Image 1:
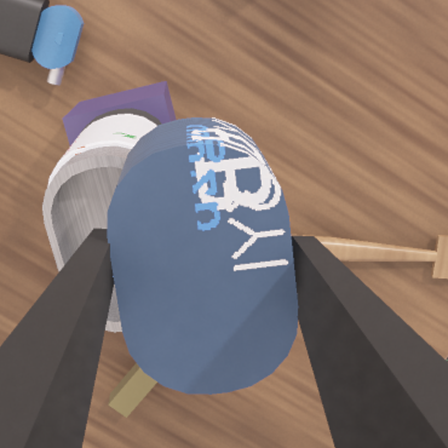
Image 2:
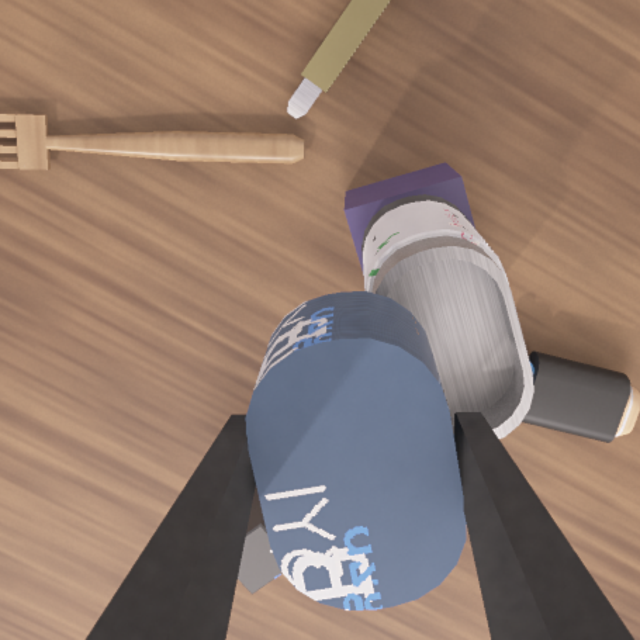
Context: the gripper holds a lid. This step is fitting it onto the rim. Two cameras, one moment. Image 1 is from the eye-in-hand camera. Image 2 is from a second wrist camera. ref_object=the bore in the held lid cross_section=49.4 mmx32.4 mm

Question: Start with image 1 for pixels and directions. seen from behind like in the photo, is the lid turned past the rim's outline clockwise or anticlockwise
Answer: clockwise
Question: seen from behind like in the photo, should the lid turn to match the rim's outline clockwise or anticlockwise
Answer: anticlockwise
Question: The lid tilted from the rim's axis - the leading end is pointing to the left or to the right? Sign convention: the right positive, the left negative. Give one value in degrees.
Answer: 0
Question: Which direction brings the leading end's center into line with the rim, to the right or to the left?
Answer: left
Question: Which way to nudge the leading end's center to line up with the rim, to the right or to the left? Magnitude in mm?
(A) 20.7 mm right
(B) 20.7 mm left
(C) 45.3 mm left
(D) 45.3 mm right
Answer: B
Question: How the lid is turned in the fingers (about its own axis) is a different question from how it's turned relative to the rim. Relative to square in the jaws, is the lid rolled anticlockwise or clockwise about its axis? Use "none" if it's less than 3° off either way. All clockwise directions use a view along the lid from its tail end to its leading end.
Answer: anticlockwise
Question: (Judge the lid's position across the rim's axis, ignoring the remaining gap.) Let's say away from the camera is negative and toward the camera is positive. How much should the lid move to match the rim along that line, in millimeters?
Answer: -11.3 mm
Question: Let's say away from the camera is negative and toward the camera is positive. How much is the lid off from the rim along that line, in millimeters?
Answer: +11.3 mm
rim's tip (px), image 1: (113, 246)
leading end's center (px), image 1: (199, 224)
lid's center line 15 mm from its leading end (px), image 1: (201, 249)
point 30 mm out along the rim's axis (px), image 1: (96, 305)
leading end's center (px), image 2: (357, 408)
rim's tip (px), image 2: (454, 351)
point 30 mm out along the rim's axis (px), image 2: (478, 416)
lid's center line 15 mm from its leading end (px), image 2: (357, 445)
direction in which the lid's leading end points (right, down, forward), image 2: [0.00, -0.20, 0.98]
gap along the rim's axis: 7.7 mm
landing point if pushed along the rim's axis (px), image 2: (356, 392)
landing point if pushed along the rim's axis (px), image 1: (198, 213)
